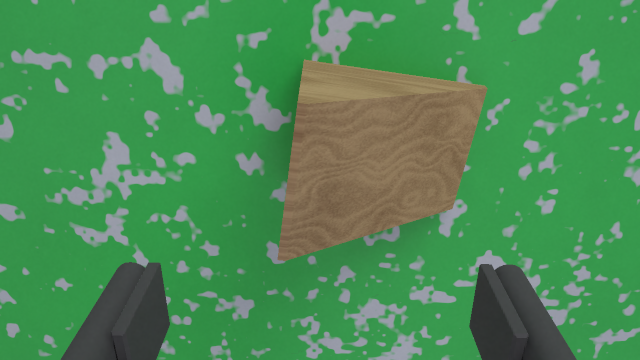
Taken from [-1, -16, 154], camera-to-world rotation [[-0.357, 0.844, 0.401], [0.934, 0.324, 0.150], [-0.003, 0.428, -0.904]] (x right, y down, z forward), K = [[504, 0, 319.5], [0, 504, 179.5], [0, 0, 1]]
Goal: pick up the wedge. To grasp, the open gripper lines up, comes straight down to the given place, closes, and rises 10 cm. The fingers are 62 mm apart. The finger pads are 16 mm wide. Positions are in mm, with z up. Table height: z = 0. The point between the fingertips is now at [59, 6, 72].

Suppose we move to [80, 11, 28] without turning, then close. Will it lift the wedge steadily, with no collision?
No.

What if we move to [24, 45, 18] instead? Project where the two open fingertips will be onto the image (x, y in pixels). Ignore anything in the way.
[381, 116] and [601, 117]

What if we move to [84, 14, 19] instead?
[216, 252] and [411, 253]
